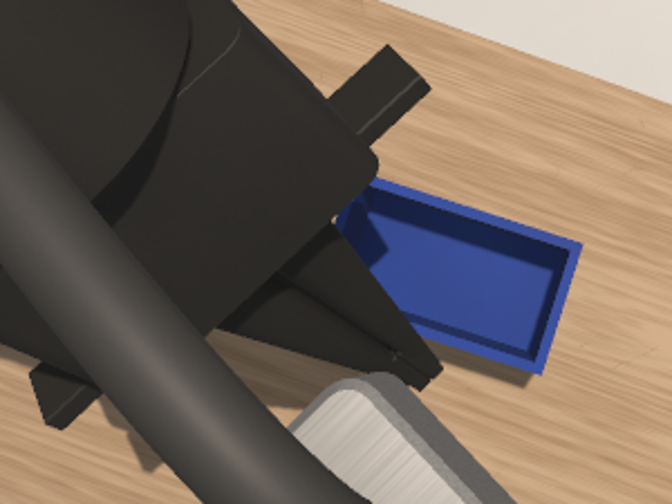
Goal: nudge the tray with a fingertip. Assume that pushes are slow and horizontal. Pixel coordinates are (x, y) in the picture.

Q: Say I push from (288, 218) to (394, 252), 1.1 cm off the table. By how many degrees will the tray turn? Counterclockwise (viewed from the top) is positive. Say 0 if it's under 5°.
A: 0
